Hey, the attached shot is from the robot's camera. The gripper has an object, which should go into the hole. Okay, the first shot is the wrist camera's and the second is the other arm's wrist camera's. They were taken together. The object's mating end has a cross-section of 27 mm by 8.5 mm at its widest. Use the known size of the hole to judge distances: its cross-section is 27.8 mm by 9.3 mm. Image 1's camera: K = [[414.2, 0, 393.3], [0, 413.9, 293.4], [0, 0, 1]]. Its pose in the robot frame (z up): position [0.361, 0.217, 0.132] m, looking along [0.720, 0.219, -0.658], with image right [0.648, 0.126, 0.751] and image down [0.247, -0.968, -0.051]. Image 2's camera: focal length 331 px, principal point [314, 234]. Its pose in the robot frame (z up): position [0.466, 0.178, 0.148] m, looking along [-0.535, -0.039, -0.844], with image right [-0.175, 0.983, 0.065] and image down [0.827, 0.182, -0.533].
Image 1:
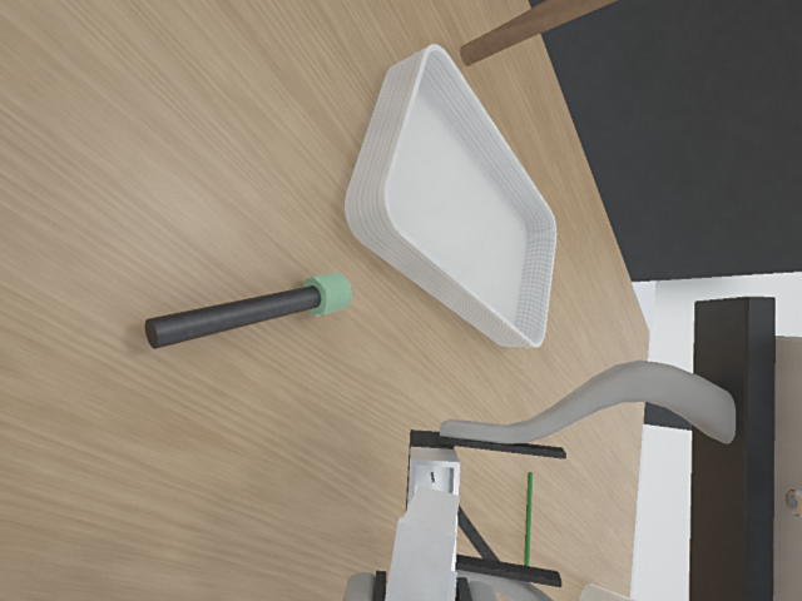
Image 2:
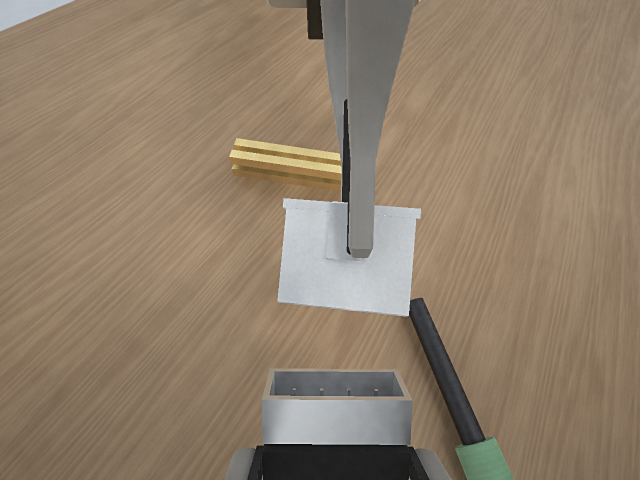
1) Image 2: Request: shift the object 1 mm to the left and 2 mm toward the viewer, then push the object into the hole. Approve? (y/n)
No. Tilt the object's rear end 4 deg to the left and 11 deg toward the viewer, pivoting on its leading end. Roll it 6 deg anticlockwise, as seen from its rear end. Then make that move, and slide it straight in.

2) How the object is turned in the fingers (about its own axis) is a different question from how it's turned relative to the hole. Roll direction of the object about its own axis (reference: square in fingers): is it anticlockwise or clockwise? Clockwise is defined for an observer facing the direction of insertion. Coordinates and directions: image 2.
clockwise
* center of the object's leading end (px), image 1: [428, 559]
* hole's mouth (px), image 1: [432, 524]
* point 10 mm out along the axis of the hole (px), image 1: [435, 547]
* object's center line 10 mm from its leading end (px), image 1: [421, 586]
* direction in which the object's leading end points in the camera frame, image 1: [0.20, 0.15, 0.97]
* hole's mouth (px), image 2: [335, 383]
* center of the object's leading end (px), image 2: [341, 306]
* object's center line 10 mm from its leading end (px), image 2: [345, 260]
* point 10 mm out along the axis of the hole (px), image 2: [336, 339]
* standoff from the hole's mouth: 17 mm
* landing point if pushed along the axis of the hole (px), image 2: [340, 378]
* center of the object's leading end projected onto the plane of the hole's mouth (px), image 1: [425, 519]

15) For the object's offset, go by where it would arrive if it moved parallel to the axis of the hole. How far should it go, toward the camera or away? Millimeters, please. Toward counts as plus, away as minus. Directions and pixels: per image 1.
-2 mm

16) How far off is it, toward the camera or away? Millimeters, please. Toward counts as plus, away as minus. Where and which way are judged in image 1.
+2 mm
